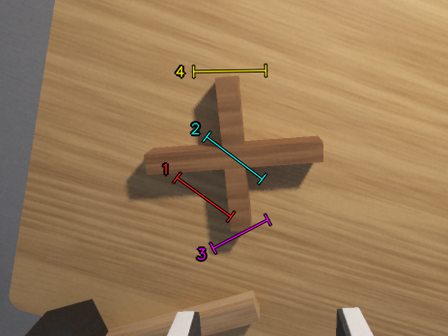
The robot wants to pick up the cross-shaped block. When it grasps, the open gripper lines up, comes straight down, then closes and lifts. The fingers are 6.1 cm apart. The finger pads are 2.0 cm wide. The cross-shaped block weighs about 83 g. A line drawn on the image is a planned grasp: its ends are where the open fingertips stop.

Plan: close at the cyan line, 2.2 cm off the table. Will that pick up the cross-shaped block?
Yes.
